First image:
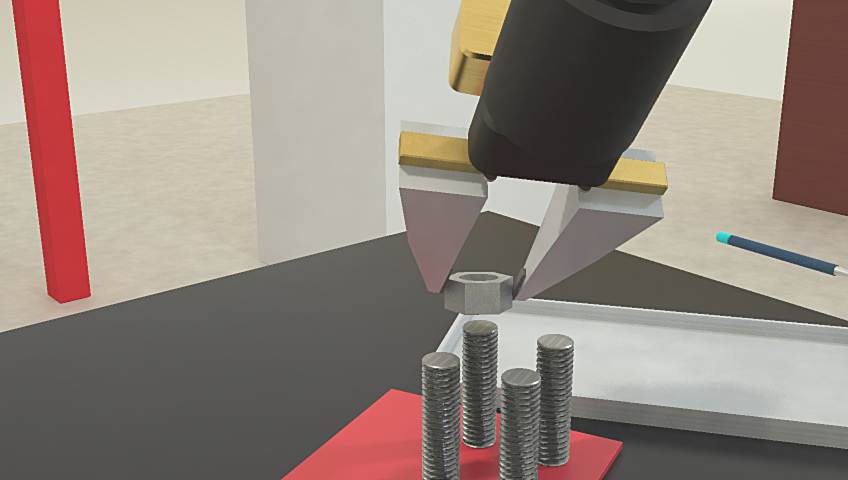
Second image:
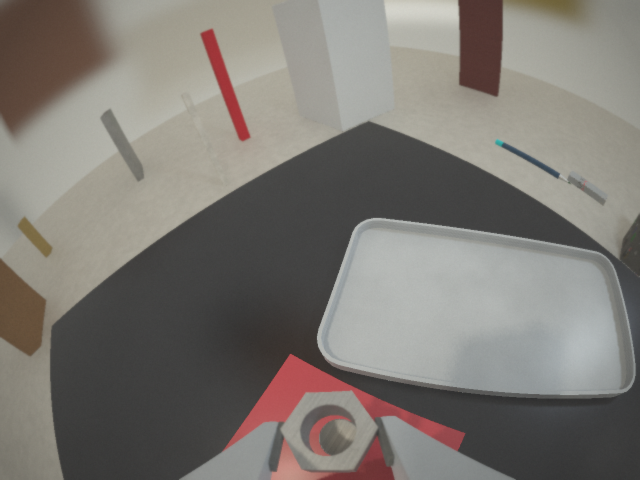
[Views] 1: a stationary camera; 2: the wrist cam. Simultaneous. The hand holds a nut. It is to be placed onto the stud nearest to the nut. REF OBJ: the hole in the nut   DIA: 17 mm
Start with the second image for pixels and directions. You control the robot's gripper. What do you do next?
Tilt the nut's rear end 9° toward the bottom of the picture, pivoting on its leading end. Shift the nut 1 mm to the right. Then guide it straight on.
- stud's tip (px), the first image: [480, 326]
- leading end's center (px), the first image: [478, 308]
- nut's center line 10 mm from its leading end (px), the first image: [478, 285]
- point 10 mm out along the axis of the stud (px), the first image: [480, 304]
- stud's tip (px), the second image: [339, 437]
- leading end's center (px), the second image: [333, 437]
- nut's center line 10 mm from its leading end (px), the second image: [329, 432]
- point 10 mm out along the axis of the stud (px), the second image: [335, 437]
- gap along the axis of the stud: 8 mm
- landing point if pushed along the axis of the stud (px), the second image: [336, 438]
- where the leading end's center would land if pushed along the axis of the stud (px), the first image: [478, 326]
